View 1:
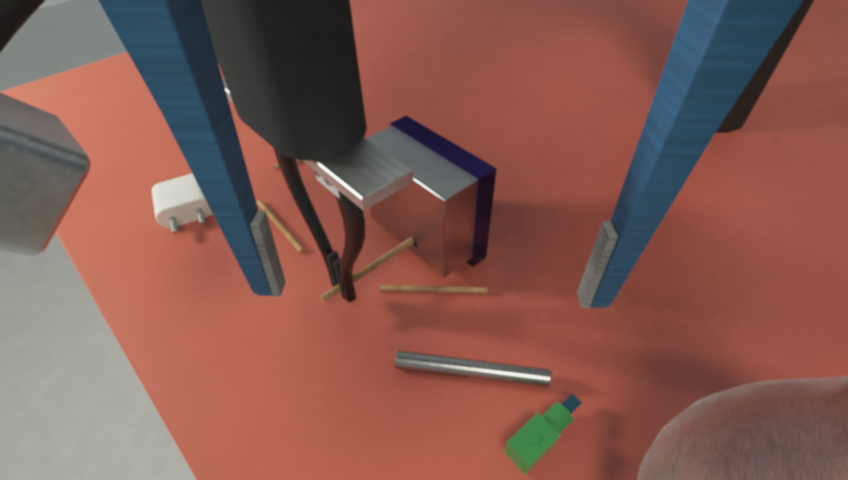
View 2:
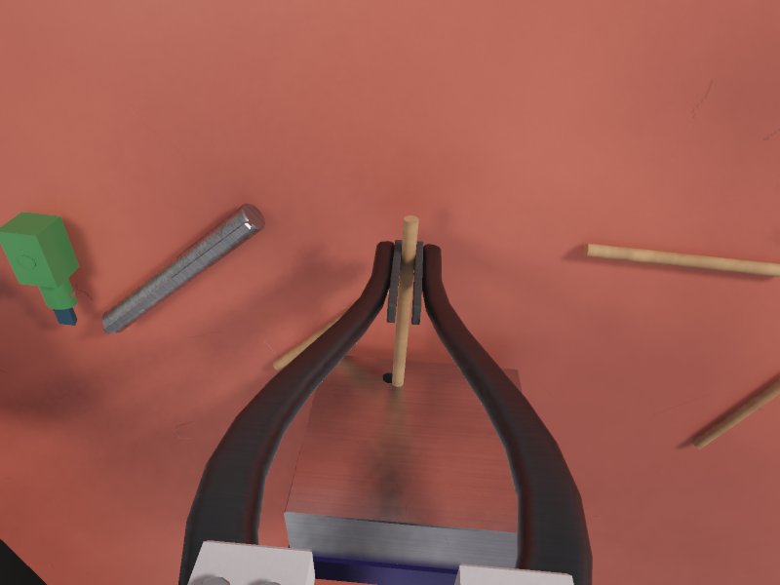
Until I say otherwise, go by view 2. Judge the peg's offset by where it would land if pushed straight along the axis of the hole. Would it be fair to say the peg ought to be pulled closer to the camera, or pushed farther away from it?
pushed
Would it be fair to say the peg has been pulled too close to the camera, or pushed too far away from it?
pulled
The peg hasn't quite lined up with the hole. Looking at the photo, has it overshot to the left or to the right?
It has overshot to the right.
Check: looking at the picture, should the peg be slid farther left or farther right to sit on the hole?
Farther left
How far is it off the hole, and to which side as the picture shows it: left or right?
3.2 mm to the right
